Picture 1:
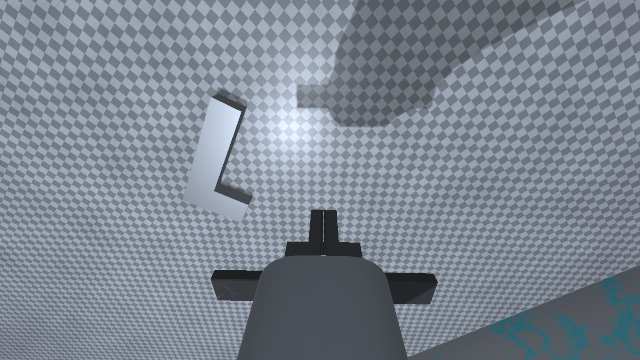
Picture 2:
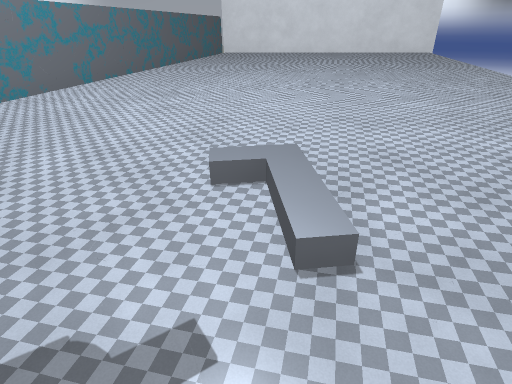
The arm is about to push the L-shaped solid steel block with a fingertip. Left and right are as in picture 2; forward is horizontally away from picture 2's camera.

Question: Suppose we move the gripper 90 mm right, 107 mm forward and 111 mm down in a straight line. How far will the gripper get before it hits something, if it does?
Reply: About 156 mm
